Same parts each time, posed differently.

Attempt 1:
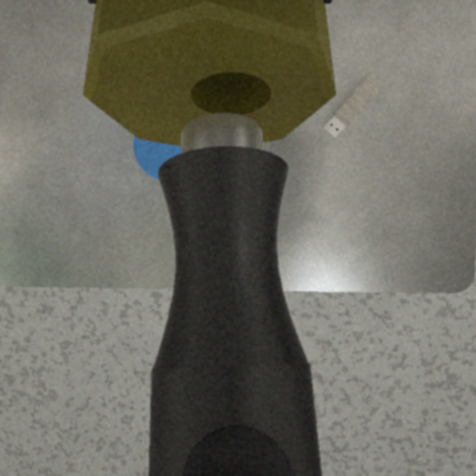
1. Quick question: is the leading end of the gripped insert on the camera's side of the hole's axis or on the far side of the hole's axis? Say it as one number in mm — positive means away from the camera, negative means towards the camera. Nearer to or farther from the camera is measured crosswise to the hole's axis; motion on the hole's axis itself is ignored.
-1.5

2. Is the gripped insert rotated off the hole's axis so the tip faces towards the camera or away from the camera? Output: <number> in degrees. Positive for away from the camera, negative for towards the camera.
0

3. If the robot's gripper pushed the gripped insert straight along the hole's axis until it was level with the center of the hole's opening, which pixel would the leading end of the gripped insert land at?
[221, 91]

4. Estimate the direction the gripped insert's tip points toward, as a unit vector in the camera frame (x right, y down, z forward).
[-0.03, -0.92, 0.40]

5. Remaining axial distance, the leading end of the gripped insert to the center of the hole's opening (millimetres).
9.1 mm

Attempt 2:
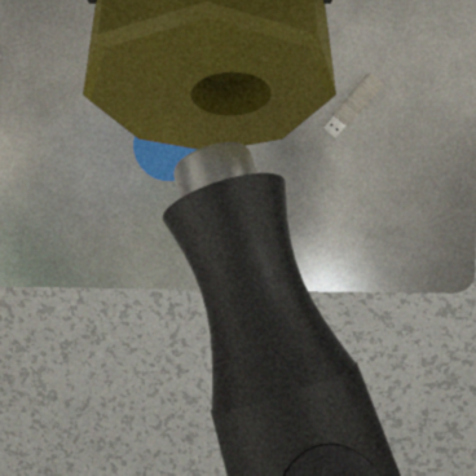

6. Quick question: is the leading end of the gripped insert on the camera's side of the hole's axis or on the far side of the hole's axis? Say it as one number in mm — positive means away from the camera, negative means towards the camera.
1.7

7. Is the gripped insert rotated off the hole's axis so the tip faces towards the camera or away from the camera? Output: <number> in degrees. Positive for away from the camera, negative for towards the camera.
0

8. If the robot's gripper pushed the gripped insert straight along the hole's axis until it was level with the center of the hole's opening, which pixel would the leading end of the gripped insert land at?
[211, 100]

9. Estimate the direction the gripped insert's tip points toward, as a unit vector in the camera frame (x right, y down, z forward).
[-0.29, -0.88, 0.38]

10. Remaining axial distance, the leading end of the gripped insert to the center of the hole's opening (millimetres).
13.7 mm

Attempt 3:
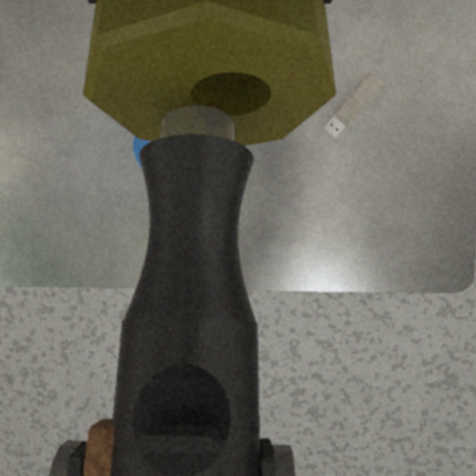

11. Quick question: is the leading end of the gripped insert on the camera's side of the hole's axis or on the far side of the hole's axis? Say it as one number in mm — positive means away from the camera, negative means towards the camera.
7.3

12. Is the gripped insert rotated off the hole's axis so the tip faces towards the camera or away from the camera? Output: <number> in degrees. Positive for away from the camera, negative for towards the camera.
0

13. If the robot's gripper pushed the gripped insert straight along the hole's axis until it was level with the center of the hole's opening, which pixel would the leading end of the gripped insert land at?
[198, 113]

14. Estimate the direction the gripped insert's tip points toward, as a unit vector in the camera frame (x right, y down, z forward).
[0.02, -0.92, 0.39]

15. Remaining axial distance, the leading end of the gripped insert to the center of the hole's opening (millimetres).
2.2 mm
